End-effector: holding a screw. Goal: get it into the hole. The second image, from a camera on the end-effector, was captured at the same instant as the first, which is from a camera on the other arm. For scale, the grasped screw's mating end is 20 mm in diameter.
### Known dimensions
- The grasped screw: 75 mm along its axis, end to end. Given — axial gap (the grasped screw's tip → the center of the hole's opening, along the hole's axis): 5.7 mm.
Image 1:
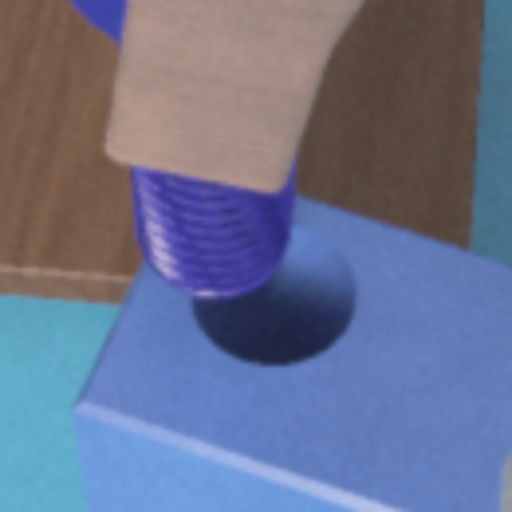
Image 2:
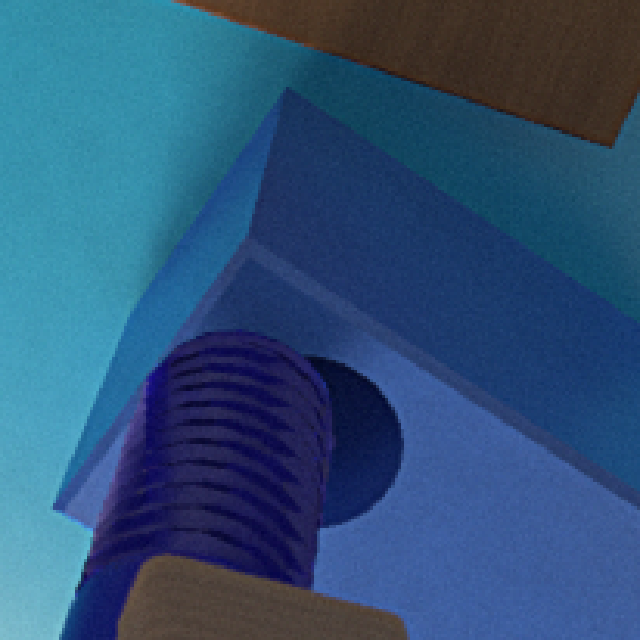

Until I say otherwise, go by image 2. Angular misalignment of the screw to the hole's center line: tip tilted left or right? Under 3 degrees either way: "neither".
neither
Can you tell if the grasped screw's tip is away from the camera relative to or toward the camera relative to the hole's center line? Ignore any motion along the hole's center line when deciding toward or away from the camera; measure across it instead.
toward
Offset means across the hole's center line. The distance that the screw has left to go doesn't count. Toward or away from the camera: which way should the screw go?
Away from the camera
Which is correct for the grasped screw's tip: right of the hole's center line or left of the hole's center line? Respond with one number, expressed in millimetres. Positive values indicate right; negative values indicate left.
-7
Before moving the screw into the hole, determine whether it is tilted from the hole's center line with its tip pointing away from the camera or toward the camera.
toward
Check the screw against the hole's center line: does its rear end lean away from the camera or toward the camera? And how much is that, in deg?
away, 4 degrees
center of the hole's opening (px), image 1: (273,293)
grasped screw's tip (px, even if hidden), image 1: (214,232)
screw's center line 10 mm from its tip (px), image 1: (213,192)
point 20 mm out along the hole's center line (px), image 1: (276,205)
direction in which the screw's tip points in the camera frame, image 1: [-0.01, 0.38, 0.93]
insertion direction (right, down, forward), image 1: [-0.02, 0.44, 0.90]
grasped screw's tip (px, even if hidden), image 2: (238,410)
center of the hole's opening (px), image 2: (301,445)
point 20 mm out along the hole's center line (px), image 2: (287,550)
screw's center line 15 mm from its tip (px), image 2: (218,496)
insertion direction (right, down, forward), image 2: [0.15, -0.48, 0.86]
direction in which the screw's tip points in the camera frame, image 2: [0.16, -0.54, 0.83]
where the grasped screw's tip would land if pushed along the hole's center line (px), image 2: (243,384)
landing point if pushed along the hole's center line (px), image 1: (215,256)
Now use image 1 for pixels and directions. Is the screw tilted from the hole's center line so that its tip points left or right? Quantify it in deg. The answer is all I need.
0 degrees
